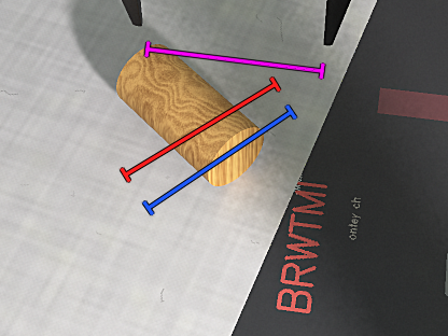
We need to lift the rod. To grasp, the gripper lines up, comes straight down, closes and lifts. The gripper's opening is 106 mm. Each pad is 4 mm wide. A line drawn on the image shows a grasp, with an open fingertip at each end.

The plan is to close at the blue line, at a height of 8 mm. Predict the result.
It's held firmly, and lifts cleanly.
